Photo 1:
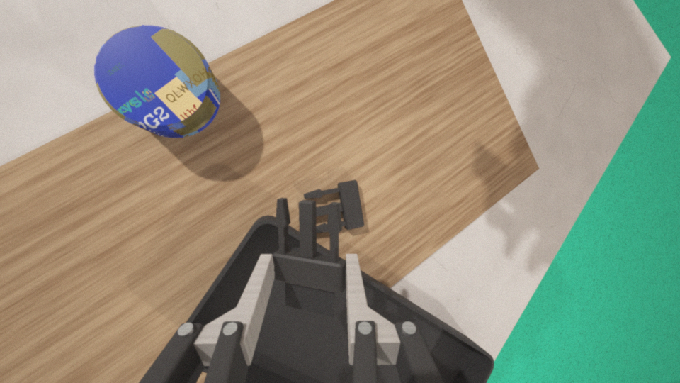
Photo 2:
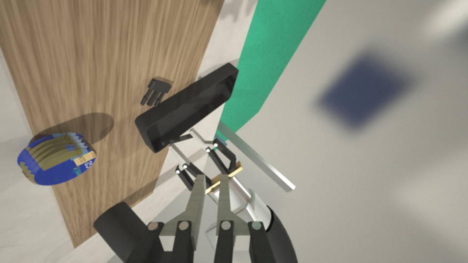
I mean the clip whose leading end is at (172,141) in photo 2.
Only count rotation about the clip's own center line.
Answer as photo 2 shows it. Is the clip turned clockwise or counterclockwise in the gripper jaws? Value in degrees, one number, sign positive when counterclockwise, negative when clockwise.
-19

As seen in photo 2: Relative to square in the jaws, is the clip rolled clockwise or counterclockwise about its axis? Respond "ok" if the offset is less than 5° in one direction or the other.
clockwise

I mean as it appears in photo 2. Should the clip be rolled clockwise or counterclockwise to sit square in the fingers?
counterclockwise
